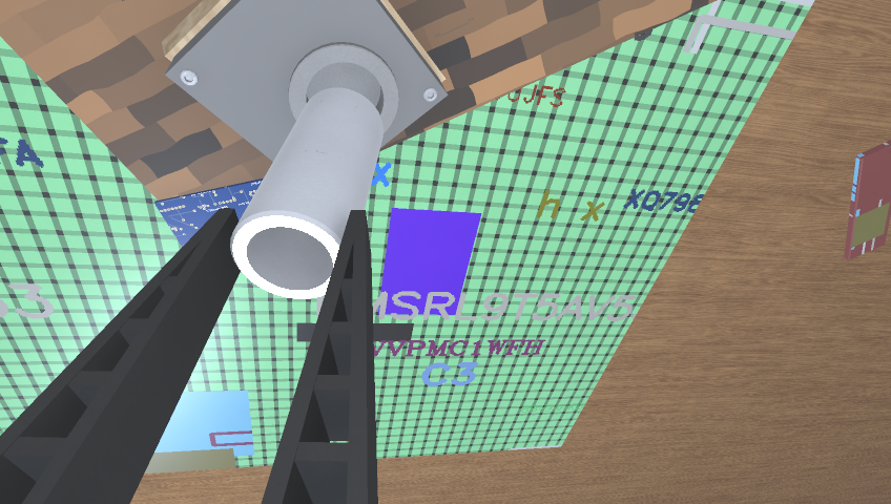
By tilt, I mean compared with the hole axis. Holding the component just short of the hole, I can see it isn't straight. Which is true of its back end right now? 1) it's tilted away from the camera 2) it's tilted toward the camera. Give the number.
2
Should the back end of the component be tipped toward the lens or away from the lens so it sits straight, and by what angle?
Away from the lens, 2°
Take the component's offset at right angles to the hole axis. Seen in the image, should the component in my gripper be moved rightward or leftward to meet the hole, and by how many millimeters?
Rightward, 2.4 mm
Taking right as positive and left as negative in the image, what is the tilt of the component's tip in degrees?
14°
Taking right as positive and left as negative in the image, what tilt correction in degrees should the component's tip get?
-14°
